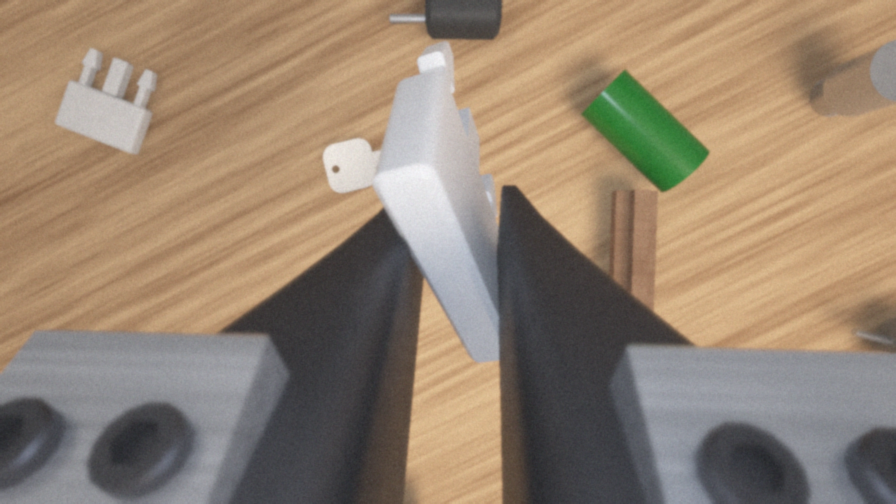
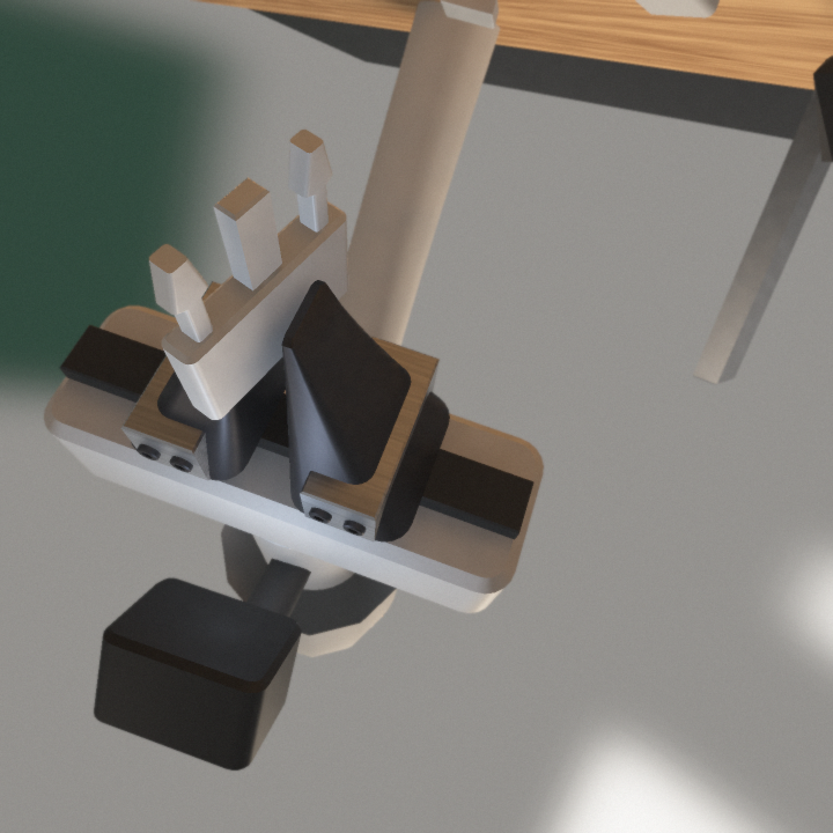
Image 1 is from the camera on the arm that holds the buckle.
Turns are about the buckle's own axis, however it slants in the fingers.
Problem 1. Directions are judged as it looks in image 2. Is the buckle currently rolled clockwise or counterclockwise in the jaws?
Clockwise
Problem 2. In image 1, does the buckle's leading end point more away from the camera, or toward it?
Away
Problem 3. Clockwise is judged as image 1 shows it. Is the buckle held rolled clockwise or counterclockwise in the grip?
Counterclockwise
